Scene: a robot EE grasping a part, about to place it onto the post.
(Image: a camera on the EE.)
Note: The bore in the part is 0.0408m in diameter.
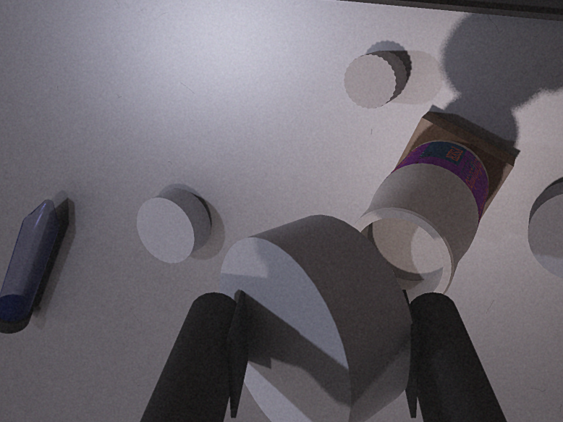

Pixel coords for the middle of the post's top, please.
(396, 261)

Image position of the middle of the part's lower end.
(339, 308)

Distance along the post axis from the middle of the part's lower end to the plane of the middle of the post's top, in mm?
63.1 mm

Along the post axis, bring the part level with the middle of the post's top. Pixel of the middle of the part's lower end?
(405, 212)

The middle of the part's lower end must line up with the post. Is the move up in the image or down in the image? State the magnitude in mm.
Down, 18.3 mm

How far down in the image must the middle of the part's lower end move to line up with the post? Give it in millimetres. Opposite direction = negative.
18.3

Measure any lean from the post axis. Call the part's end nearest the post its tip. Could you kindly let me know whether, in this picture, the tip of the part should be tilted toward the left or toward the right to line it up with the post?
The tip should be tilted toward the left.

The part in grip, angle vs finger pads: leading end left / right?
Right
